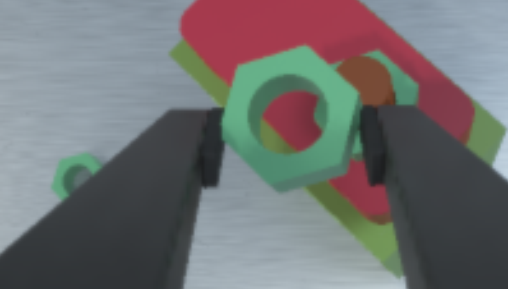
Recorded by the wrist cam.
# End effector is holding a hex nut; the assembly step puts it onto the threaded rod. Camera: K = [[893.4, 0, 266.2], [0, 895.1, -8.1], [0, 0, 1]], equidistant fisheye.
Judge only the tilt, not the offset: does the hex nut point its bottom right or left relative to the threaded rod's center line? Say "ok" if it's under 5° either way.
ok

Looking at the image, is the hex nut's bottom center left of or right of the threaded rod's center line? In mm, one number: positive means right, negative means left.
-8.8

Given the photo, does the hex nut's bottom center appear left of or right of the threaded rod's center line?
Left

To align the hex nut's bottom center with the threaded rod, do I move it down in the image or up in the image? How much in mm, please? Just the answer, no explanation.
12.7 mm up

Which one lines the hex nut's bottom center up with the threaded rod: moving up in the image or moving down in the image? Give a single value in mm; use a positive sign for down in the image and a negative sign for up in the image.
-12.7

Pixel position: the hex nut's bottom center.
(297, 127)

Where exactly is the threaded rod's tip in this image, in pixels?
(360, 84)

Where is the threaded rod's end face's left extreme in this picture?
(330, 86)

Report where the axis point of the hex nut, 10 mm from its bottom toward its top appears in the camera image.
(288, 114)

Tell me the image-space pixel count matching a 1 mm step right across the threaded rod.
5.3

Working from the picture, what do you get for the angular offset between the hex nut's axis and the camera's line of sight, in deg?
15

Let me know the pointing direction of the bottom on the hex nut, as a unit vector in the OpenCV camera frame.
[0.18, 0.35, 0.92]

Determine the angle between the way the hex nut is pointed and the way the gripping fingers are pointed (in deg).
35

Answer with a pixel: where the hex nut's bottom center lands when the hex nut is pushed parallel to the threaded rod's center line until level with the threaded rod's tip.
(315, 152)
